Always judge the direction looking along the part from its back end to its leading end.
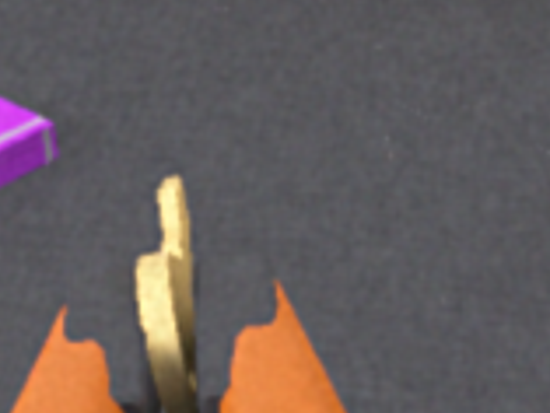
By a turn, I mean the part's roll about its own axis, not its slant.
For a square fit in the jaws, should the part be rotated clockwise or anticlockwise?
clockwise
